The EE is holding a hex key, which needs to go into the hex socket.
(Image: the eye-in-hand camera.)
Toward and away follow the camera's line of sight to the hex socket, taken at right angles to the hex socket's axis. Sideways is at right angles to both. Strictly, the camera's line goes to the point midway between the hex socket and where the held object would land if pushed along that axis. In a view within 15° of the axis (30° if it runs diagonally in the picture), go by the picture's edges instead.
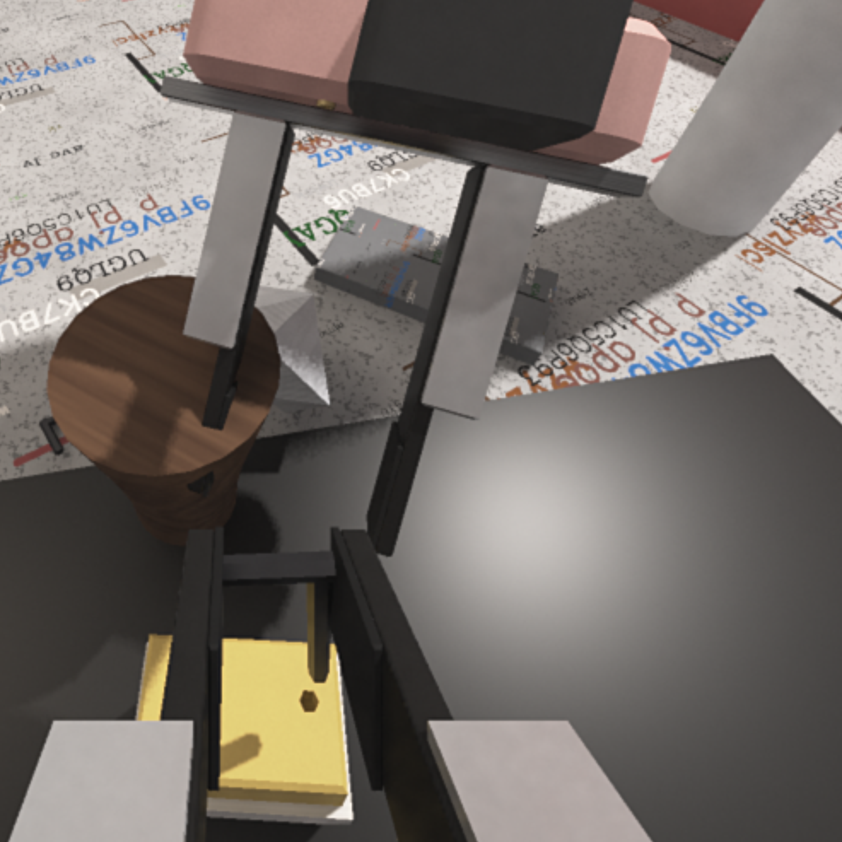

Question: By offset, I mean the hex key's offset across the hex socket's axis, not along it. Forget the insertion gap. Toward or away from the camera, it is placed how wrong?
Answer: Too much toward the camera

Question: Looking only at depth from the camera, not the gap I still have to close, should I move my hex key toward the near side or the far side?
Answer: Toward the far side.

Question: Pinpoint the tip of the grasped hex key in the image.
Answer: (318, 672)

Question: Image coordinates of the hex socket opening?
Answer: (309, 701)

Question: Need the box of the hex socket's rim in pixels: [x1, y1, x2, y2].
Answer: [299, 690, 318, 712]

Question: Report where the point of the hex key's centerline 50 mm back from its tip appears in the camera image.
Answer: (320, 563)

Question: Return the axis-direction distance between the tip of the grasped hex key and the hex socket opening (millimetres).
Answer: 26.4 mm

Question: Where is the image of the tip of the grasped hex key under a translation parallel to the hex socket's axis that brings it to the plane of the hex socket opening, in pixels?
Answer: (309, 711)
